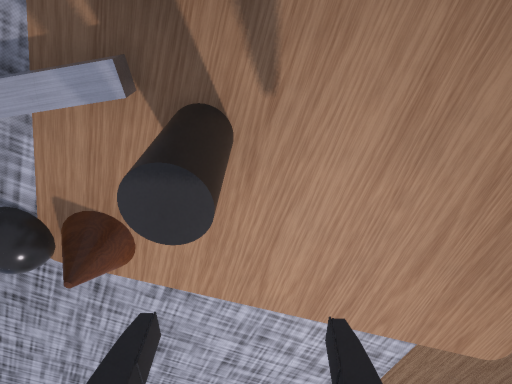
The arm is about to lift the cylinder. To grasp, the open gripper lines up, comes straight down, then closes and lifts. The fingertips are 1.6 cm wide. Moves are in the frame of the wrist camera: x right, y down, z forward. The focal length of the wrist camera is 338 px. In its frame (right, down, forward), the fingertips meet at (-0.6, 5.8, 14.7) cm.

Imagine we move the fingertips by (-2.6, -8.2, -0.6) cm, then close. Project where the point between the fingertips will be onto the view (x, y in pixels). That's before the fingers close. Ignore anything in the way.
(179, 134)

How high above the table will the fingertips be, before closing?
5.8 cm

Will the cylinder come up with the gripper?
No
